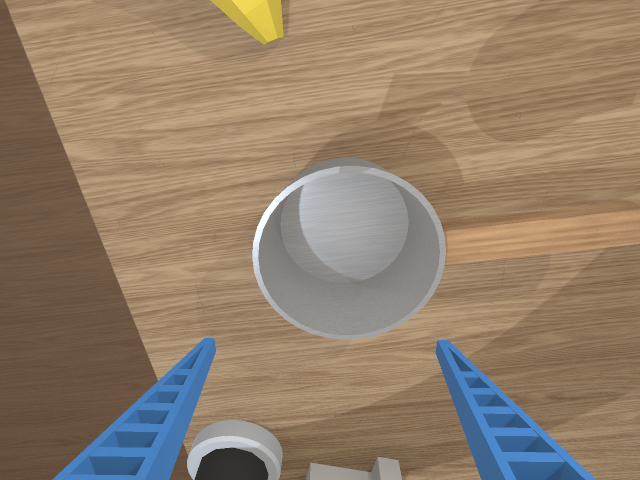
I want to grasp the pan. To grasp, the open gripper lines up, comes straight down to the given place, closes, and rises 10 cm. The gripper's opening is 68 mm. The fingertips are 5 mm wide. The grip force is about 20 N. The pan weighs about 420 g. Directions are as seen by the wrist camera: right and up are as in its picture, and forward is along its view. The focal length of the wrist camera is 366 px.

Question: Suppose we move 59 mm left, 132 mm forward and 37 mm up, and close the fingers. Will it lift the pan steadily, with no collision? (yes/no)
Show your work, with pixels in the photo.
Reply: Open fingertips: [183, 233] and [285, 233]
Their height above the table: 26 mm
Way in: clear.
The fingers overlap it by 32 mm from their tips.
Width at the pads: 6 mm
Once gripped, the pads press on it about 5° from head-on.
Weight: about 420 g
Center of mass: [358, 236], 61 mm horizontally from the middle of where it's gripped
The pads can hold that.
Answer: yes
